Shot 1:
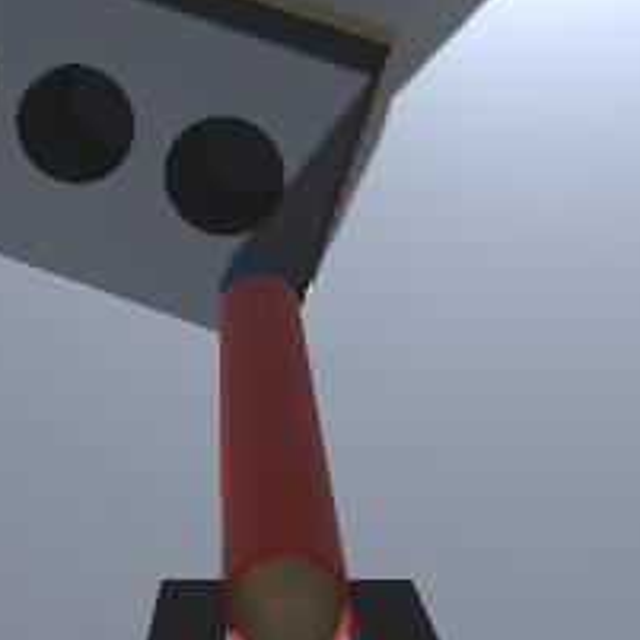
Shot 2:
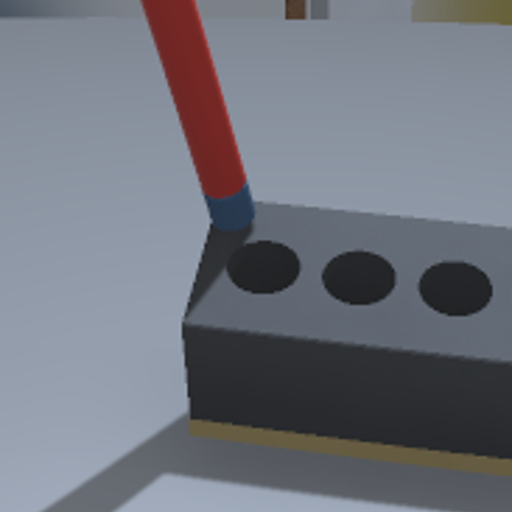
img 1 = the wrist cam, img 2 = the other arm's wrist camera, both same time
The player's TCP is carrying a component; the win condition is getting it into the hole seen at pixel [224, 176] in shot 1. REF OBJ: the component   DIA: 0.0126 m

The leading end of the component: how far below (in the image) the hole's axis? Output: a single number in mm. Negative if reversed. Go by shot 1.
18

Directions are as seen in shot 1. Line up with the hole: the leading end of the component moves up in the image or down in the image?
Up

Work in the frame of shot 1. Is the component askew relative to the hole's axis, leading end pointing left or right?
Left

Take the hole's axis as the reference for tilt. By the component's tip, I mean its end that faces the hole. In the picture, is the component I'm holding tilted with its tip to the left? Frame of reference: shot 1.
Yes
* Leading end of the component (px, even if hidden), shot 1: (257, 290)
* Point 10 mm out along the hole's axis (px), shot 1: (213, 188)
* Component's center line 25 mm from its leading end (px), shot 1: (261, 333)
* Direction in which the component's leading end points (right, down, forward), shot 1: [0.00, -0.20, 0.98]
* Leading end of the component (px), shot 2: (234, 217)
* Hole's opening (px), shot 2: (263, 267)
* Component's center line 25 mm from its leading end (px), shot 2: (214, 152)
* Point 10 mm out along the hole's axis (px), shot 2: (262, 240)
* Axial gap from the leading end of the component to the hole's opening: 2 mm
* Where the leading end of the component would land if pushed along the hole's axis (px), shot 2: (234, 222)
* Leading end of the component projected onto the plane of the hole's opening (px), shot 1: (258, 287)
